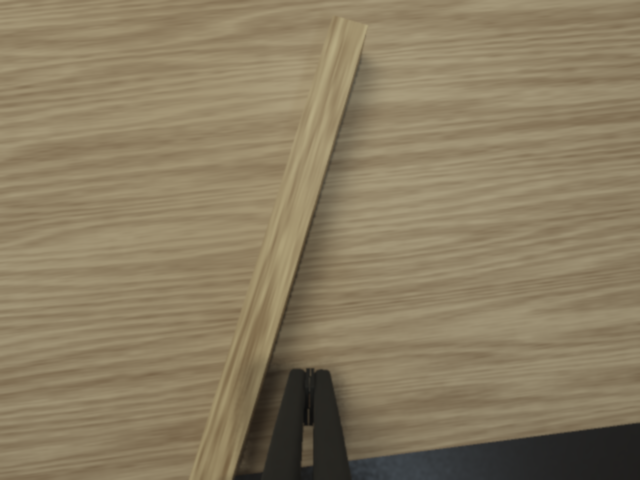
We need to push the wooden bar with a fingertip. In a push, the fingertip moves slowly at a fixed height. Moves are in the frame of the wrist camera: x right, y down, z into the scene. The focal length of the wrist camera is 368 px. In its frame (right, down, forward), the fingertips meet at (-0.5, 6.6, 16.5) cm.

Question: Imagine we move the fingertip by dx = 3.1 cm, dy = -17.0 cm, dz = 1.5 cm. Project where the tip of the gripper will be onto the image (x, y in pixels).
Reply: (372, 28)

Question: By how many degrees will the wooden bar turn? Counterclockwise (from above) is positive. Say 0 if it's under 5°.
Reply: 0

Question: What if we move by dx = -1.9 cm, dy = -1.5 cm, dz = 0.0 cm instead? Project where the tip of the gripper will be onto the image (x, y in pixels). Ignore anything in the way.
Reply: (268, 351)
